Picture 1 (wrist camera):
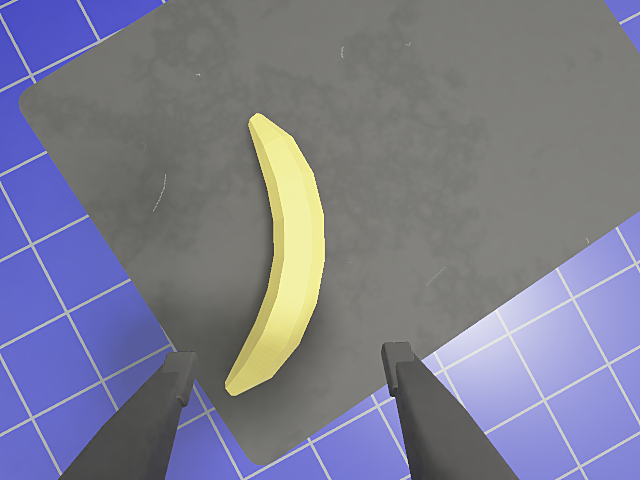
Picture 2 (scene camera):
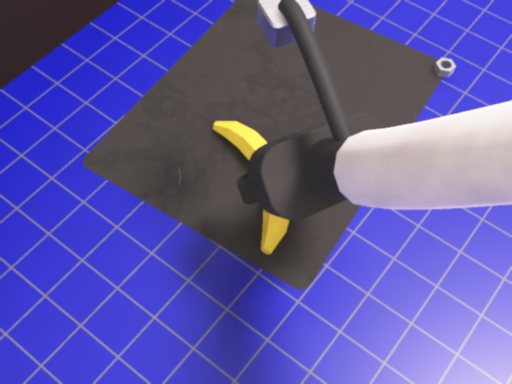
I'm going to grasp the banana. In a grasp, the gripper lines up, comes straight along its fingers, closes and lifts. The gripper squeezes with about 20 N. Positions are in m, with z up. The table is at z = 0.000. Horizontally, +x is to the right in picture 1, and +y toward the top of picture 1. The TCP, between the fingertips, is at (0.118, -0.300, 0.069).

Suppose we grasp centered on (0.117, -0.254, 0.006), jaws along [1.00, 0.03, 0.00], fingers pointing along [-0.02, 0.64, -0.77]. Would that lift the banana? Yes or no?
Yes
